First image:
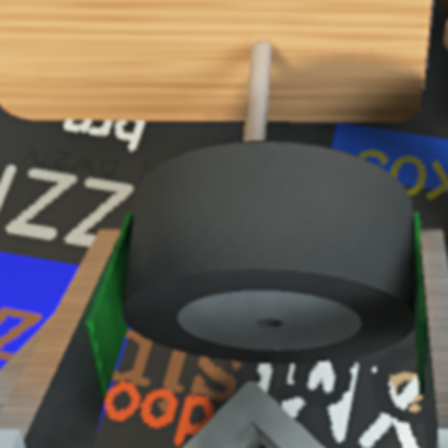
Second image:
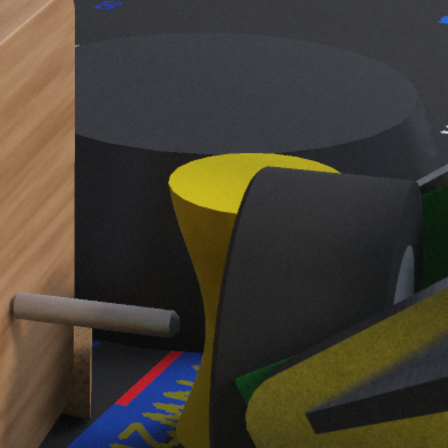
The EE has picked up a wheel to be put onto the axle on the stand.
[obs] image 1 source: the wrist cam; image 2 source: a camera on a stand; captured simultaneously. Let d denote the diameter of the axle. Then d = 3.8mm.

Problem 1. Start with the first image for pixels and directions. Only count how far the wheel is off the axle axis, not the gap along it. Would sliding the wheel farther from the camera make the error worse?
Yes

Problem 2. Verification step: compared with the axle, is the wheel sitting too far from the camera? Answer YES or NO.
YES

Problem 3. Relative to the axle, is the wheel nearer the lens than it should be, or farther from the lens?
Farther

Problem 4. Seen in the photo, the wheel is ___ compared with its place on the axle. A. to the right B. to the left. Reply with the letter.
A
